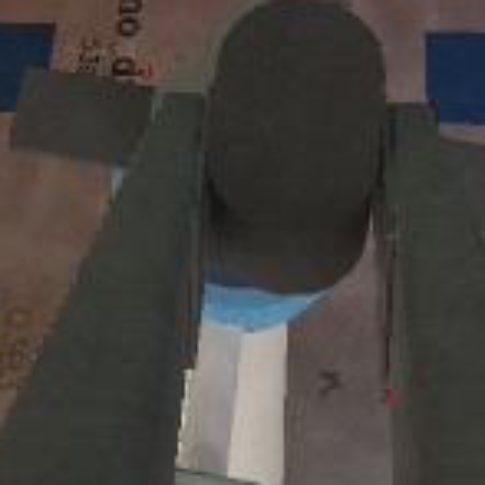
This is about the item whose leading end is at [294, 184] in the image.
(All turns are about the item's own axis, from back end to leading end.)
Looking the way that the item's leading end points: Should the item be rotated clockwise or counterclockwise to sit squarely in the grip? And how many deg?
4 degrees counterclockwise
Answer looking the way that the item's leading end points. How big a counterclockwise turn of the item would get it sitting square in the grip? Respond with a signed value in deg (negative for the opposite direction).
4
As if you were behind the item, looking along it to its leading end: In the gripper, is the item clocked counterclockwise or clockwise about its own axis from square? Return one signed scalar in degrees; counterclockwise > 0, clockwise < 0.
-4
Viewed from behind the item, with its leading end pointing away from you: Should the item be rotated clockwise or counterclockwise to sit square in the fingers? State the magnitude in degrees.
4 degrees counterclockwise
